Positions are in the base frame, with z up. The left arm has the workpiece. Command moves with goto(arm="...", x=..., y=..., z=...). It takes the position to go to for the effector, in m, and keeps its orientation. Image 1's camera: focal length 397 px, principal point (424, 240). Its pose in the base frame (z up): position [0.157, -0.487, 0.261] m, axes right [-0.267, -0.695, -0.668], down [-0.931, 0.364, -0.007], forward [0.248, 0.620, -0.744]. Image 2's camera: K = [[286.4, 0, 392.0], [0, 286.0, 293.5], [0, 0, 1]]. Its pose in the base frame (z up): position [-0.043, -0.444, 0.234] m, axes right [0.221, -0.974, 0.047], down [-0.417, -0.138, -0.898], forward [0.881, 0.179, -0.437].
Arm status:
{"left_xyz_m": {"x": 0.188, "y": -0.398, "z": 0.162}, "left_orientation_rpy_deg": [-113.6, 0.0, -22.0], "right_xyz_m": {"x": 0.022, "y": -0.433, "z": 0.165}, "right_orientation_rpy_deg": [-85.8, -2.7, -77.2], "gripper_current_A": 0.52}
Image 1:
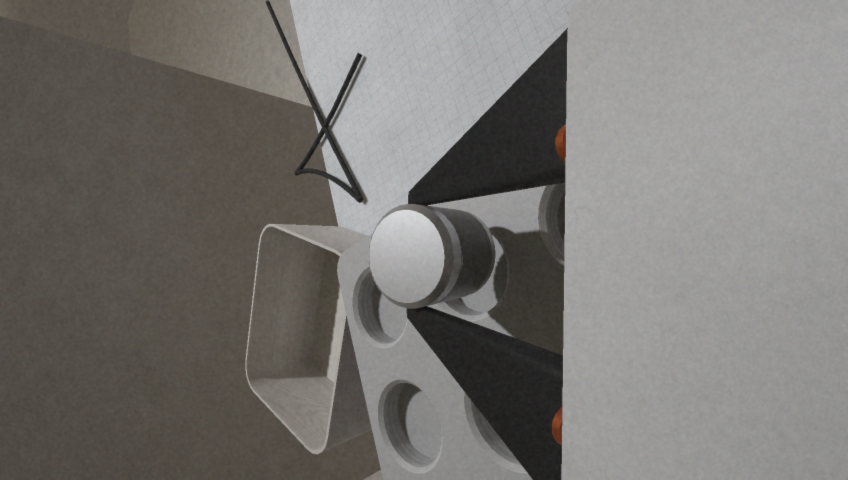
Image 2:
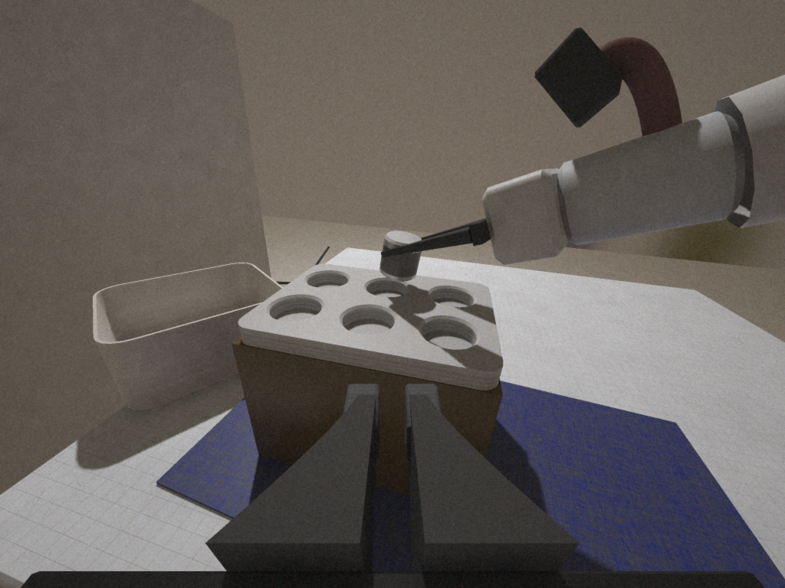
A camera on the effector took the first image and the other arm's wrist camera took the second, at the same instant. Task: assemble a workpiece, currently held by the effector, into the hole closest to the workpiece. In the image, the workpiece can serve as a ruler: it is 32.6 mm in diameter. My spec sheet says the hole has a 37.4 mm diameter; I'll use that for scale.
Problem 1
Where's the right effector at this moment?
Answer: {"x": 0.022, "y": -0.433, "z": 0.165}
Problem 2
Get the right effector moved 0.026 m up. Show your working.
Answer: Now at {"x": 0.022, "y": -0.433, "z": 0.165}
Move by {"x": 0.000, "y": 0.000, "z": 0.026}
x: 0.022 + 0.000 = 0.022
y: -0.433 + 0.000 = -0.433
z: 0.165 + 0.026 = 0.191
Final answer: goto(arm="right", x=0.022, y=-0.433, z=0.191)
